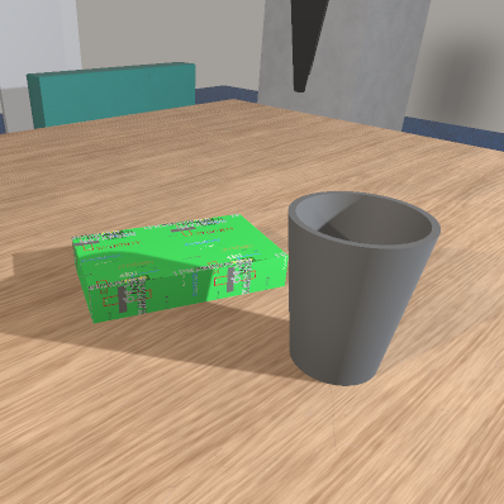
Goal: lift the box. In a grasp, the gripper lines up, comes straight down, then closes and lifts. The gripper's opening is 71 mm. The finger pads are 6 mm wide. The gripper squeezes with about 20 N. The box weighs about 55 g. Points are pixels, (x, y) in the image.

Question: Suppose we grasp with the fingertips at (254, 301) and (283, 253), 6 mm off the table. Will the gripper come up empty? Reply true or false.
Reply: true
